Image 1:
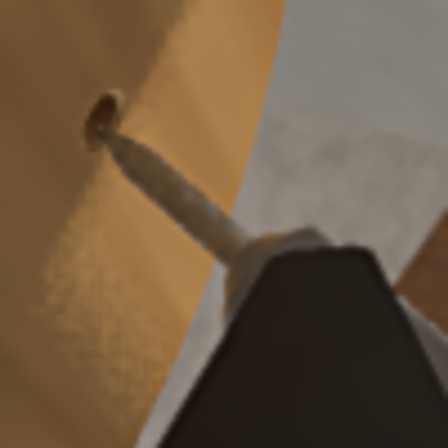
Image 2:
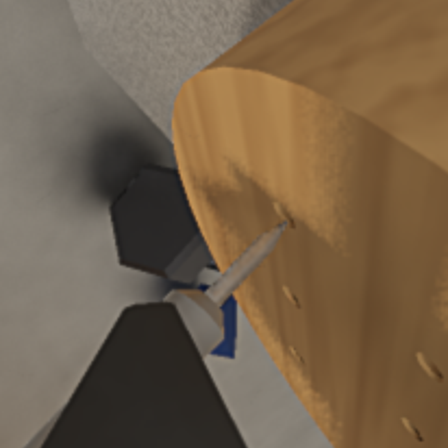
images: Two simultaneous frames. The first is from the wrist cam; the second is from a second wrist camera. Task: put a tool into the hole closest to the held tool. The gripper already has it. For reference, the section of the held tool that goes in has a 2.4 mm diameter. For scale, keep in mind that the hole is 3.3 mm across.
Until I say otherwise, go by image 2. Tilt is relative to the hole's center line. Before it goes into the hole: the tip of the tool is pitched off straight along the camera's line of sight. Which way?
Away from the lens

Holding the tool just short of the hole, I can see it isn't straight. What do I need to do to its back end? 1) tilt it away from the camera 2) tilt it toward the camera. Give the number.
1

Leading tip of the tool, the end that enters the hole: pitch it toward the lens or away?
Toward the lens

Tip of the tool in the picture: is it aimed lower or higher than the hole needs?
higher

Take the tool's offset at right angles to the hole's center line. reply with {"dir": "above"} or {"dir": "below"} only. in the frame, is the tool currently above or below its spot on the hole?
{"dir": "below"}
